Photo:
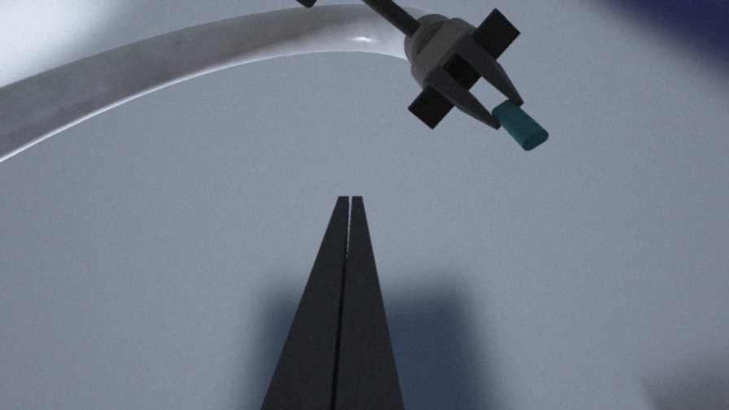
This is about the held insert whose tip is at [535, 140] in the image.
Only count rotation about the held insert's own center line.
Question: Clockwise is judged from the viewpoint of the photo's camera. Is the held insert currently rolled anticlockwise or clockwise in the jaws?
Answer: clockwise
